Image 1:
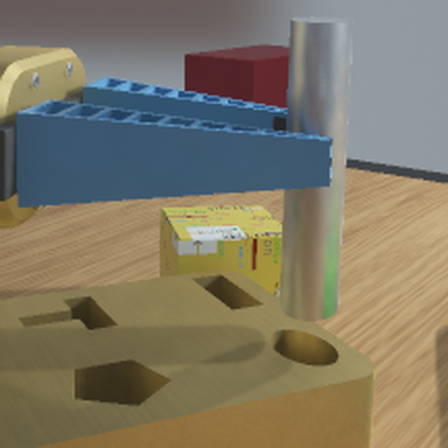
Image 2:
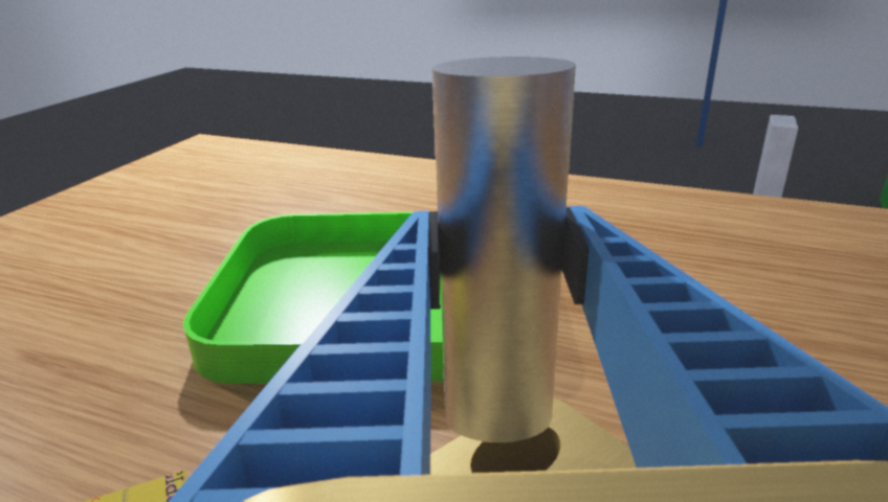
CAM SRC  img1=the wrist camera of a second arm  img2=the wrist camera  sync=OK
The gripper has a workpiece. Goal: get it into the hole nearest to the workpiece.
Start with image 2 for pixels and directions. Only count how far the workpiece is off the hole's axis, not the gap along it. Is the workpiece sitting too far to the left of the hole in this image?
Yes

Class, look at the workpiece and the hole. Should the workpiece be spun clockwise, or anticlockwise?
anticlockwise

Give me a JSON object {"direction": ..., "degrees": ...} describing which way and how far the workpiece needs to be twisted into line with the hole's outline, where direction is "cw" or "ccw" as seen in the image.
{"direction": "ccw", "degrees": 37}
